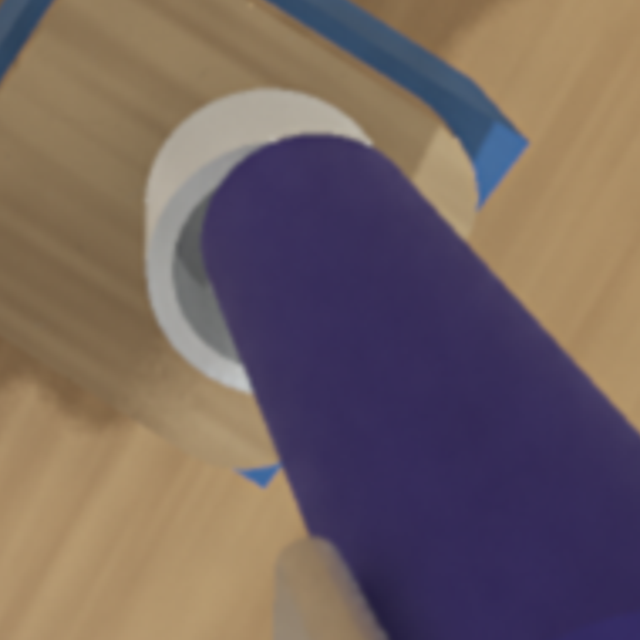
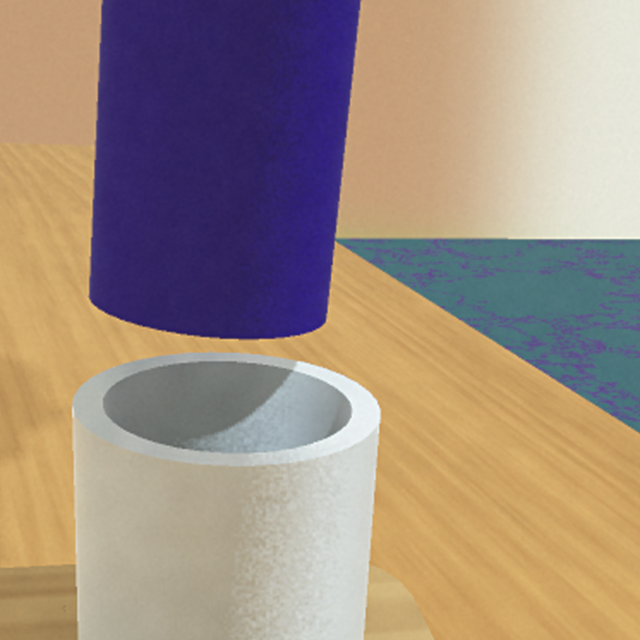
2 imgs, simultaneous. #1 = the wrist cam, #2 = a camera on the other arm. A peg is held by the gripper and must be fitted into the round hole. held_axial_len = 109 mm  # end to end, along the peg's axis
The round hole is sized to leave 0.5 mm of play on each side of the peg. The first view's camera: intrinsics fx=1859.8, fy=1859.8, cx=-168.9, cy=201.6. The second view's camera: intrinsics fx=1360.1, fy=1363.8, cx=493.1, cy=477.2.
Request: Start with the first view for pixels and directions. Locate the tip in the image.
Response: (312, 239)

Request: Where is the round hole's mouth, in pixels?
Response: (282, 270)

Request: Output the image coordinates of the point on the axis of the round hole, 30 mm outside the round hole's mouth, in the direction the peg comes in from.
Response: (305, 360)

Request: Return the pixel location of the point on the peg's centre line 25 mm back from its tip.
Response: (356, 311)

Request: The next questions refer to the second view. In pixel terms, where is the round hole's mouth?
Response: (229, 403)

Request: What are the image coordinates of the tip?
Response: (210, 305)

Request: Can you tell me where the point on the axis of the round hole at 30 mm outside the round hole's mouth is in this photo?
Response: (237, 97)

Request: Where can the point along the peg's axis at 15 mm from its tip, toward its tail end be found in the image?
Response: (221, 155)

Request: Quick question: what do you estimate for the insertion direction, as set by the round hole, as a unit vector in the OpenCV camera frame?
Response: [-0.10, 0.91, 0.41]

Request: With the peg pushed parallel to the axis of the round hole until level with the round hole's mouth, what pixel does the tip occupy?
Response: (208, 381)

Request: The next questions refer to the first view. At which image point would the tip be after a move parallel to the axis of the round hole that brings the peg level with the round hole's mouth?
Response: (305, 219)

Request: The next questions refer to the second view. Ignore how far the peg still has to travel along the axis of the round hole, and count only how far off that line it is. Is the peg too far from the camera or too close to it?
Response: Too far from the camera, by 6.0 mm.

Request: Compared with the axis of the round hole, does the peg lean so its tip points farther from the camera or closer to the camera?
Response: Closer

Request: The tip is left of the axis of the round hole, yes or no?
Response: Yes

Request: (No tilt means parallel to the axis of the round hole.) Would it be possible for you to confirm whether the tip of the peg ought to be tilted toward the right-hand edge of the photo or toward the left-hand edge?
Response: It ought to be tilted toward the right-hand edge.

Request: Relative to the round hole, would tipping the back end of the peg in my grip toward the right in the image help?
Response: No

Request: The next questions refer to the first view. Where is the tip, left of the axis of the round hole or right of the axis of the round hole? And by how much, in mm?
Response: 4.0 mm right
